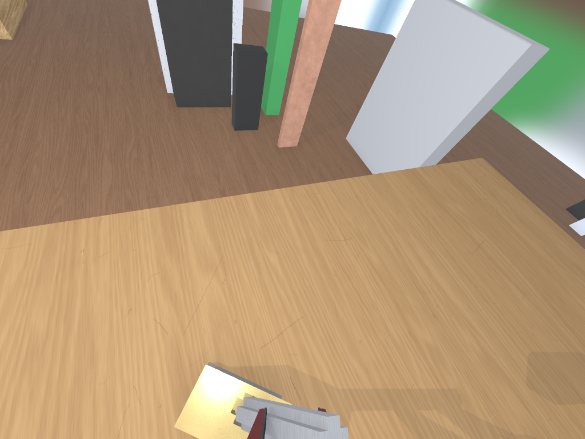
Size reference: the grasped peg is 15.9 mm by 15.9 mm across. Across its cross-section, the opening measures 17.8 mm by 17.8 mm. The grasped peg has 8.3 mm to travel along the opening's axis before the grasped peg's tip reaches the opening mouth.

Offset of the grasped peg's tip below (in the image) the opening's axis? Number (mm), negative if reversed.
+0.4

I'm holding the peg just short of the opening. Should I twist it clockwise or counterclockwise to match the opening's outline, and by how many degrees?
Clockwise, 21 degrees.

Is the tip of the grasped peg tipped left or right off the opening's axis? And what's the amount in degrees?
Left, 22°

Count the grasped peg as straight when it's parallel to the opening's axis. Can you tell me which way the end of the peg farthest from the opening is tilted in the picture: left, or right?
Right

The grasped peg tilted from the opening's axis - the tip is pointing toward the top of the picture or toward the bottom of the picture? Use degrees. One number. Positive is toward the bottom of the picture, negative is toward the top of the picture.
-2

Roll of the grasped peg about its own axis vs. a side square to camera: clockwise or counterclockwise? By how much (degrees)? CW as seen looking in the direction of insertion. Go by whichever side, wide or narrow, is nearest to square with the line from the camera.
Counterclockwise, 16°
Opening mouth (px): [245, 410]
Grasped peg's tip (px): [247, 412]
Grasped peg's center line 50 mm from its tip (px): [290, 426]
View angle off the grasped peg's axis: 27°
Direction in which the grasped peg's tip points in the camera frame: [-0.57, 0.44, 0.69]
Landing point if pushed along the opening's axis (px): [246, 410]
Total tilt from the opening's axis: 22°
